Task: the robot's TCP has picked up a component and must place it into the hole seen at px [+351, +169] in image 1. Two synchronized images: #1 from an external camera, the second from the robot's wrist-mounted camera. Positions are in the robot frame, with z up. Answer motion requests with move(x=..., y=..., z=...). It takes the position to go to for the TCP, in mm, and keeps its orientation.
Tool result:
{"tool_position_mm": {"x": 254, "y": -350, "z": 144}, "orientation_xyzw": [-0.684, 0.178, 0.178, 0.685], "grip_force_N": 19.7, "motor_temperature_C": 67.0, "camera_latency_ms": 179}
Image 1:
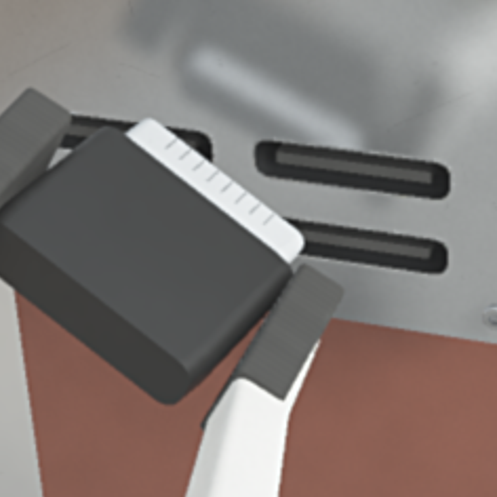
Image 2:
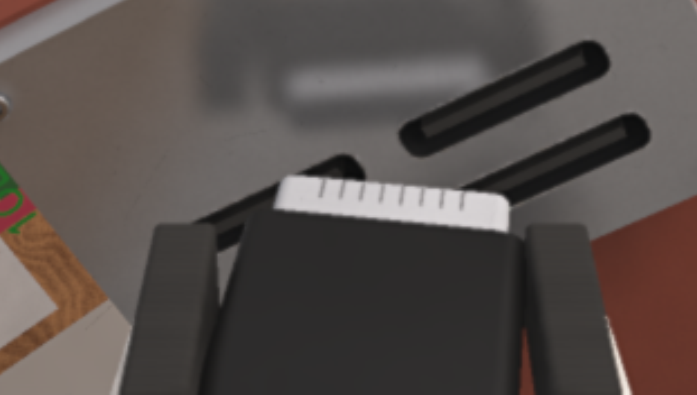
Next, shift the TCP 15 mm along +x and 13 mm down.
move(x=269, y=-350, z=131)
